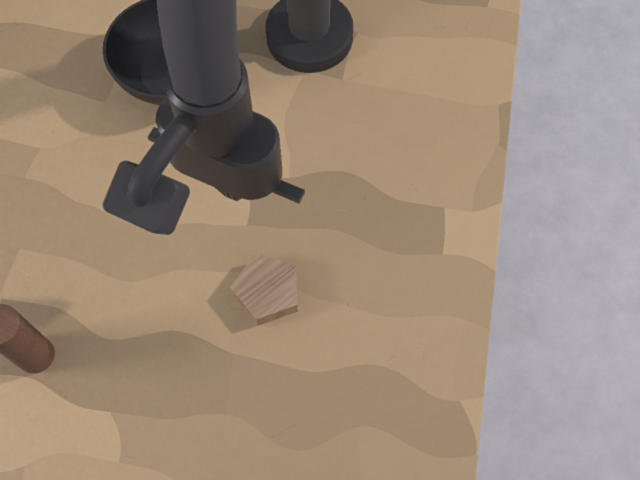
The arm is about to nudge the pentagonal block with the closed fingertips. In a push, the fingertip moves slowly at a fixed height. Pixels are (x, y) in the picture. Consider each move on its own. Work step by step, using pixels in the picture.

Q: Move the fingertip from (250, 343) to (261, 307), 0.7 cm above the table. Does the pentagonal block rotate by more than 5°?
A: Center of mass: (267, 289)
The line of the push goes through the center of mass.
That leaves almost no lever to turn it.
Answer: No

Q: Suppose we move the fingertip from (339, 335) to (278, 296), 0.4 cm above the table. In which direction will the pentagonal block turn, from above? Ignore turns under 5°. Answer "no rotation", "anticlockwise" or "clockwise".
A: Center of mass: (267, 289)
Looking along the push, its line passes 0.1 cm right of the center of mass.
That leaves almost no lever to turn it.
Answer: no rotation
